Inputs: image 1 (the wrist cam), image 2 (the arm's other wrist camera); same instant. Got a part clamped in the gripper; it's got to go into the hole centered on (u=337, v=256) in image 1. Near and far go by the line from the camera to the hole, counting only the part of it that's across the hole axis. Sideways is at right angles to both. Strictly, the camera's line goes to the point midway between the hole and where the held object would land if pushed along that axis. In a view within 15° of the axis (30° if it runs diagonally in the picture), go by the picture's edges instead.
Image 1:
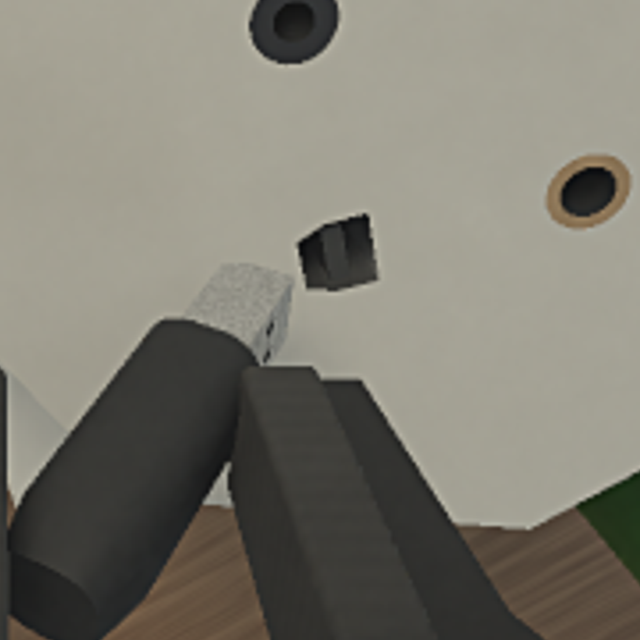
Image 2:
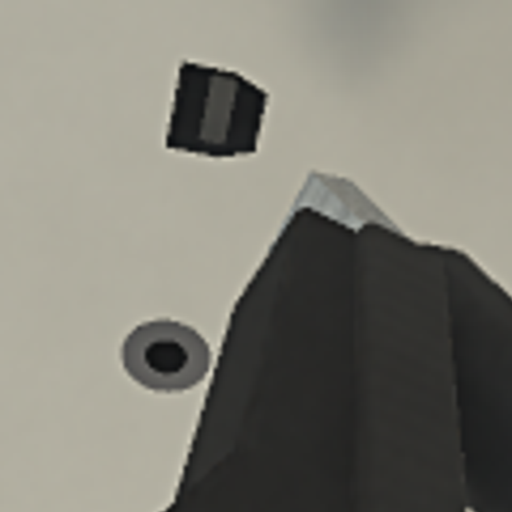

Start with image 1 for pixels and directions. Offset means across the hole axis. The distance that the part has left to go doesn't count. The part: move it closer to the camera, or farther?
Farther
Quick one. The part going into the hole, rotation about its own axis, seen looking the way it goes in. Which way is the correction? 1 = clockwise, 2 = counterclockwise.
2
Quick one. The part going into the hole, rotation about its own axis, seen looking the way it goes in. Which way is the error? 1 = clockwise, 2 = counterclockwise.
1
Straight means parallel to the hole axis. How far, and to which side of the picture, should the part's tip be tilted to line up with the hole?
33° to the left
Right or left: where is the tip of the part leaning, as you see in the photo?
right
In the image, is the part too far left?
Yes
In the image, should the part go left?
No
